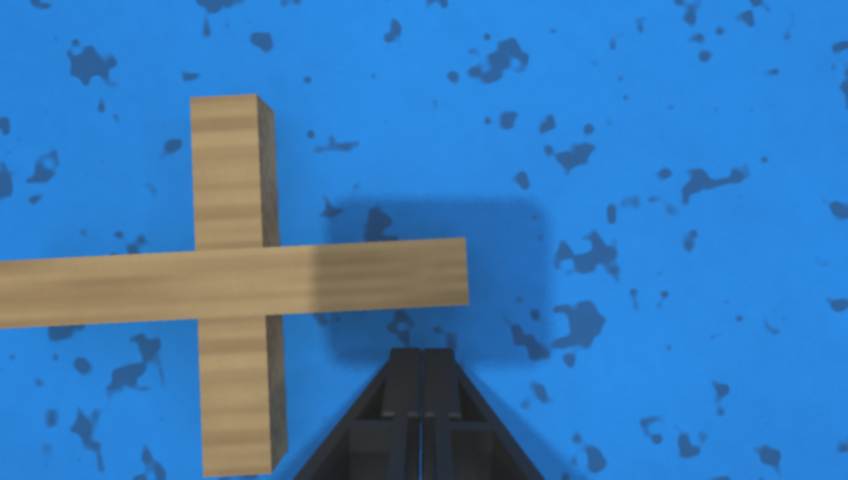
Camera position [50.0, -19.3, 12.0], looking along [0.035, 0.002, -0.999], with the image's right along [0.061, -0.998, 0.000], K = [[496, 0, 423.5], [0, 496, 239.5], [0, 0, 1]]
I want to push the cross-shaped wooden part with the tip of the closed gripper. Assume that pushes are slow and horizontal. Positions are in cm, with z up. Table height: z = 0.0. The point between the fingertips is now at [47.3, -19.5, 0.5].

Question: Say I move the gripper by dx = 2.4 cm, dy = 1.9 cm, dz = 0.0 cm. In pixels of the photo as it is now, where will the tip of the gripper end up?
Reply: [347, 265]

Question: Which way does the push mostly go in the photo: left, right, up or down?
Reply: up

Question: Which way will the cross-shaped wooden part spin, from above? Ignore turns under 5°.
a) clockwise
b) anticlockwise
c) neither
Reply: b
